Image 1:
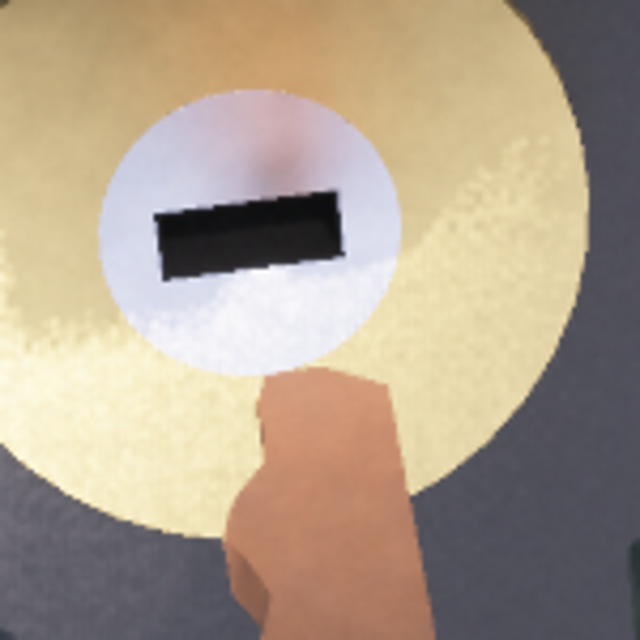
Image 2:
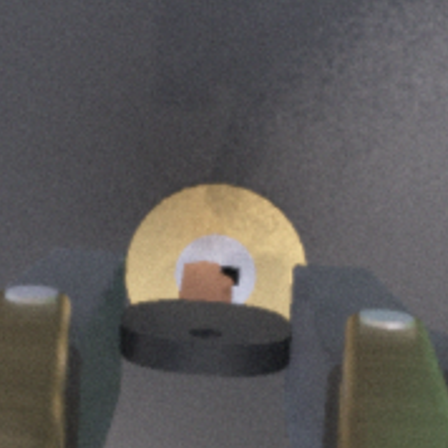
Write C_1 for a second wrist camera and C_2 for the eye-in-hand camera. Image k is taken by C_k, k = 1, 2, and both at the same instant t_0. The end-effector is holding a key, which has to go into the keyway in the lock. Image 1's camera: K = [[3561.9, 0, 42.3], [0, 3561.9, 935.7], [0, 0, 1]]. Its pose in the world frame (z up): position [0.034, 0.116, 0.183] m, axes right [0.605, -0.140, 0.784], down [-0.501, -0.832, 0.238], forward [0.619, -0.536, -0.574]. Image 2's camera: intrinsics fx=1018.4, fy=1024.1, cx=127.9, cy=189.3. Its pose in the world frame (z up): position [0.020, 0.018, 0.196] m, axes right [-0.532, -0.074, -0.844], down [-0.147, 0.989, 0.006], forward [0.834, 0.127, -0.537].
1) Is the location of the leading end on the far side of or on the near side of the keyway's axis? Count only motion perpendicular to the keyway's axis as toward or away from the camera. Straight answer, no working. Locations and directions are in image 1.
far side
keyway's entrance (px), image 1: (249, 235)
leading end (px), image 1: (297, 398)
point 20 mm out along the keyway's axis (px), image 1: (269, 417)
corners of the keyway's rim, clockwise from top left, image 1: (153, 213), (338, 188), (344, 257), (162, 281)
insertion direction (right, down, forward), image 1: [0.01, -0.54, 0.84]
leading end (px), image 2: (208, 269)
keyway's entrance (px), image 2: (215, 274)
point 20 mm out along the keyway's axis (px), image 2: (214, 300)
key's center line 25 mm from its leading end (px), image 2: (206, 306)
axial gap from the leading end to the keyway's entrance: 11.8 mm
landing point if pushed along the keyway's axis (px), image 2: (209, 256)
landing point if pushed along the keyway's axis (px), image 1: (283, 293)

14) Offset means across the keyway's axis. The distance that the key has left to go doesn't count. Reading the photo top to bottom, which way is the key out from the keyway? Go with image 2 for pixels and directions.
Toward the top

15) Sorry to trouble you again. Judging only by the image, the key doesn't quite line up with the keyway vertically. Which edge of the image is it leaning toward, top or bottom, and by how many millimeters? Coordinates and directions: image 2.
Top, 3.1 mm
